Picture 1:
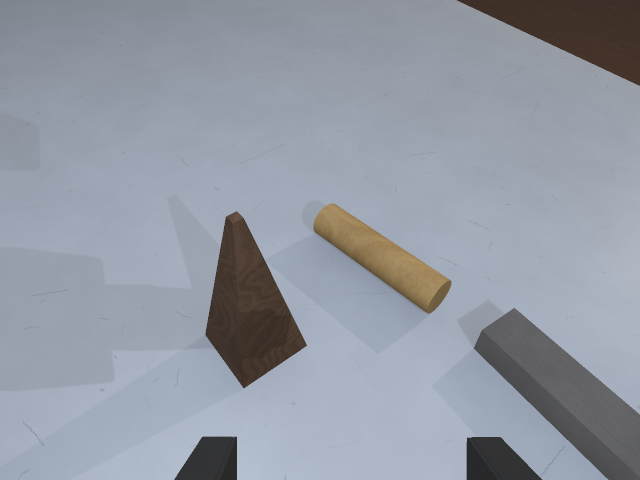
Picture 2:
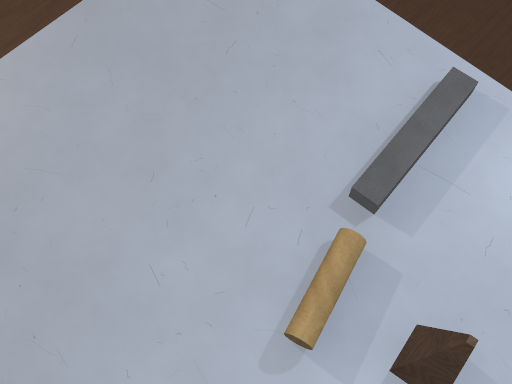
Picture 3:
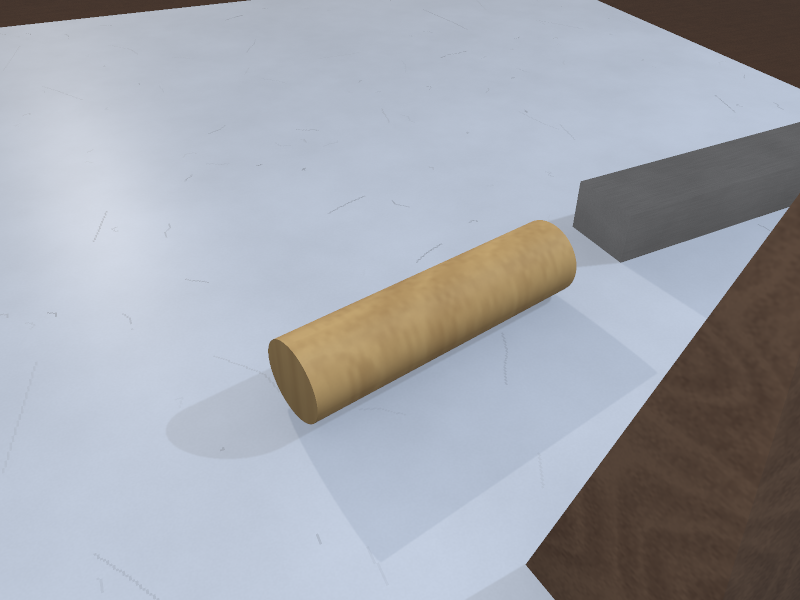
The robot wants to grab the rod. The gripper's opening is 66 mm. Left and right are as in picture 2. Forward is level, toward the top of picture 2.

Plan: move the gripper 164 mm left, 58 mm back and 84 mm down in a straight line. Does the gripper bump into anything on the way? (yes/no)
yes
